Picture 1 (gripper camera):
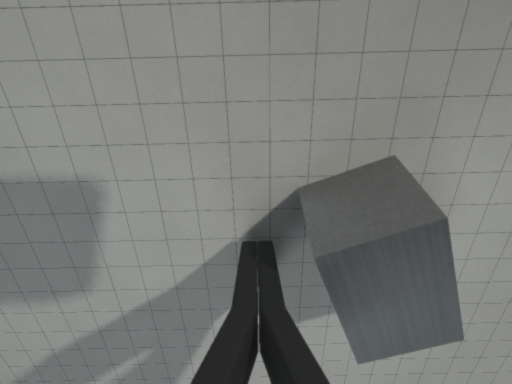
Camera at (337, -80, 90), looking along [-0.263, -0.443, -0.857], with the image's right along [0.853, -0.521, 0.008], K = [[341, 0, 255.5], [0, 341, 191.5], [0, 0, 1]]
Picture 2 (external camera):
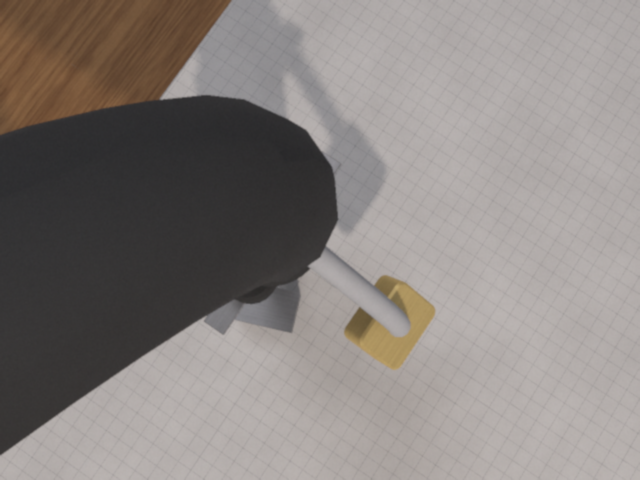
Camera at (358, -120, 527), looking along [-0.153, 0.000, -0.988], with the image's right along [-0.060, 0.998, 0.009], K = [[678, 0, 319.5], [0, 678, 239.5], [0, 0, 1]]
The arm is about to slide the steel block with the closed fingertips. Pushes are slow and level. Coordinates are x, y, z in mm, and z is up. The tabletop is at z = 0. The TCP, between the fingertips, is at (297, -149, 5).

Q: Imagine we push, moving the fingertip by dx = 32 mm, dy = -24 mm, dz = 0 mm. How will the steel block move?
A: It slides, and turns counterclockwise by about 40° (seen from above).

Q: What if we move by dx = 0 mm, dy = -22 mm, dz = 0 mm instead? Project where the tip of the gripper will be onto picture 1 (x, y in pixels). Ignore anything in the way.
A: (288, 303)
